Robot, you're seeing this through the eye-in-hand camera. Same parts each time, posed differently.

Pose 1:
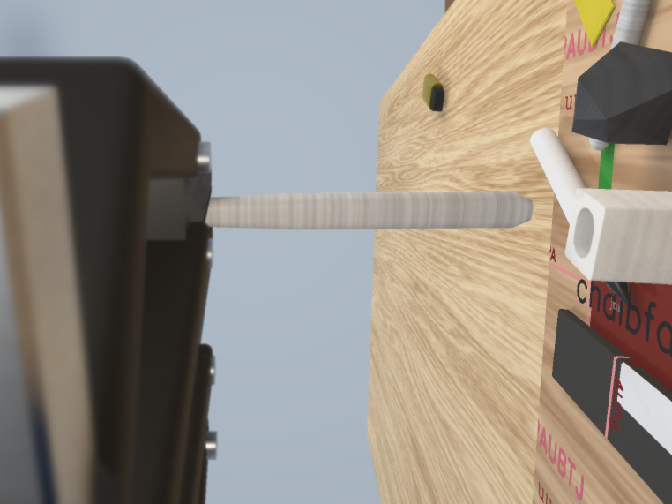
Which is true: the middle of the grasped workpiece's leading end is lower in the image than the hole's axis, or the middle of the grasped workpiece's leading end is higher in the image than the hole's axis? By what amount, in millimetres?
higher, 4.7 mm

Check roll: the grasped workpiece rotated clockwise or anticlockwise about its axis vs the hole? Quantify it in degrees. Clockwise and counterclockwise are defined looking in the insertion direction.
0°

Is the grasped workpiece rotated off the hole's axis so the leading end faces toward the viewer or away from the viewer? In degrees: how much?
away, 7°

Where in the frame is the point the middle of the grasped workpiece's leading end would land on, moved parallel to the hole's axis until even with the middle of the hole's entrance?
(559, 210)

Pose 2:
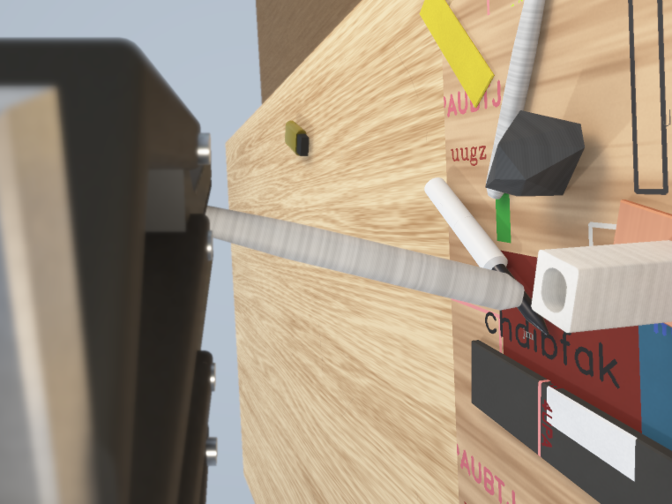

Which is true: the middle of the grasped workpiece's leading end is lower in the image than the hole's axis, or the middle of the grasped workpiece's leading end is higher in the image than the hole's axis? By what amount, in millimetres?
lower, 0.5 mm

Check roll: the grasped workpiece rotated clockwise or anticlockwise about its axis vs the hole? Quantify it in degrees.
anticlockwise, 17°

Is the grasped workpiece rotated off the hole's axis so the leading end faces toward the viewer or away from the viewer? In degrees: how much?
toward, 7°

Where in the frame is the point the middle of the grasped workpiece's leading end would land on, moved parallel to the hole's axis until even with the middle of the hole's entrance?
(558, 292)

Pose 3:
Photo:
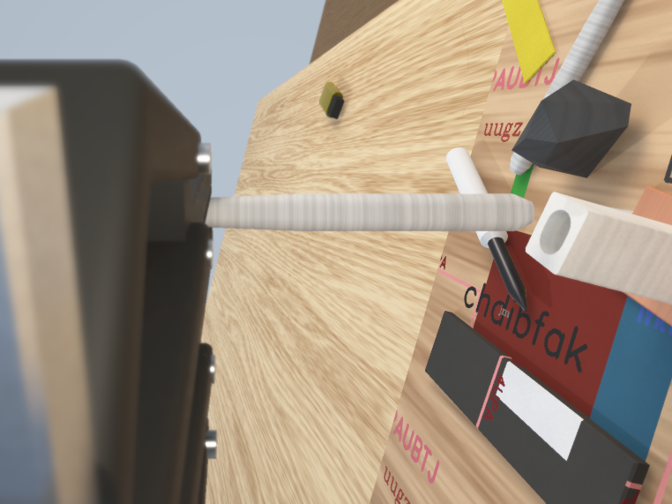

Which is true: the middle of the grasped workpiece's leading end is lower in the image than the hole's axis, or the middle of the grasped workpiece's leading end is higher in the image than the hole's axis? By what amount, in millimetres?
higher, 2.9 mm

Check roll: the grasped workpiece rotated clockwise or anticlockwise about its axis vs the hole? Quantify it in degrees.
anticlockwise, 22°

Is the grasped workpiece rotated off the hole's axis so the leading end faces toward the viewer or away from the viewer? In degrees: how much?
toward, 8°

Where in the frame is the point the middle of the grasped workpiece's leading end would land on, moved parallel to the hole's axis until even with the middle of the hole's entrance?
(550, 218)

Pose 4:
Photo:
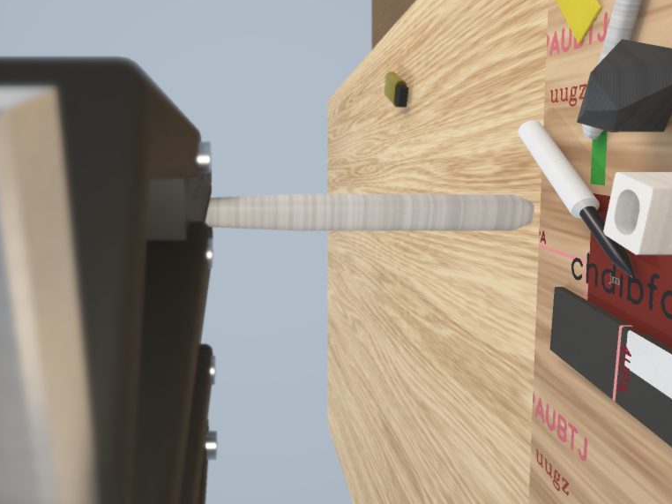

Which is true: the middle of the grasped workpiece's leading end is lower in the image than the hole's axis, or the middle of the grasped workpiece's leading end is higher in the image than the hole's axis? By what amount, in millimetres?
0.0 mm

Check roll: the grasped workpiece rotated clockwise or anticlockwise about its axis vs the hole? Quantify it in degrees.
0°

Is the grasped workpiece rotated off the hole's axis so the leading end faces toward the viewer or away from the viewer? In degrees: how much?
0°

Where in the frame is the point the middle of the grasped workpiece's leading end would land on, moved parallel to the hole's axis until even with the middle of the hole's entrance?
(626, 212)

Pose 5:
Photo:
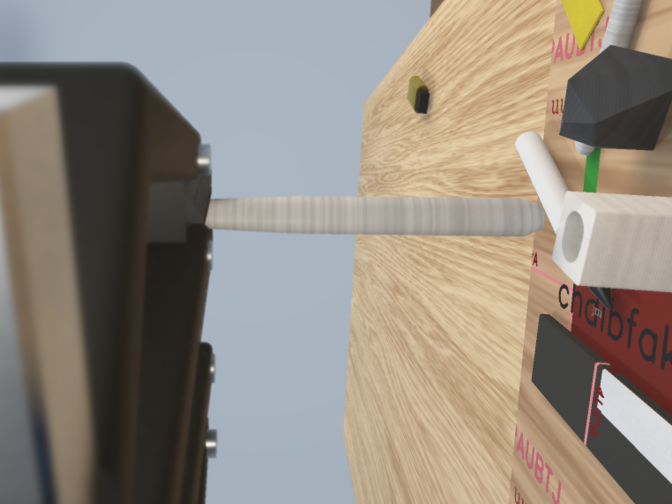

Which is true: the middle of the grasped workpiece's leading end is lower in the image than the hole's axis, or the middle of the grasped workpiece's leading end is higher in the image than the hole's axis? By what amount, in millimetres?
higher, 3.7 mm

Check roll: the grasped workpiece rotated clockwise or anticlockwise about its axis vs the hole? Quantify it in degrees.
anticlockwise, 29°

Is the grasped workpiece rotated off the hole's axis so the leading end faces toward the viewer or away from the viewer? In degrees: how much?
away, 1°

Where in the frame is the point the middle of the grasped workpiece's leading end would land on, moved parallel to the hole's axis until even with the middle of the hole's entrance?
(553, 218)

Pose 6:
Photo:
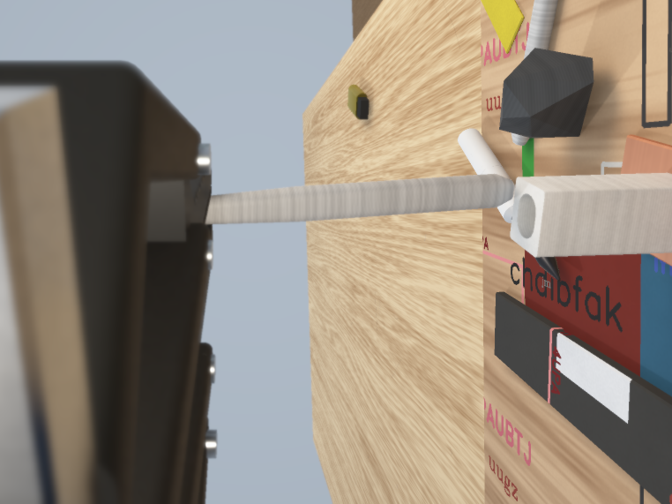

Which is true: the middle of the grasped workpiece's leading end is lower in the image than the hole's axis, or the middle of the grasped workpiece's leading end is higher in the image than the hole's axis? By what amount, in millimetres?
higher, 6.6 mm

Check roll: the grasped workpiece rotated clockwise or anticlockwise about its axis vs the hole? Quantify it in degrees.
clockwise, 2°

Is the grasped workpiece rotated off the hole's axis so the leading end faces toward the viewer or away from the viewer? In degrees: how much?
away, 6°

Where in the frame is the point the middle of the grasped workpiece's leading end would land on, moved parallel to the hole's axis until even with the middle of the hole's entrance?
(511, 189)
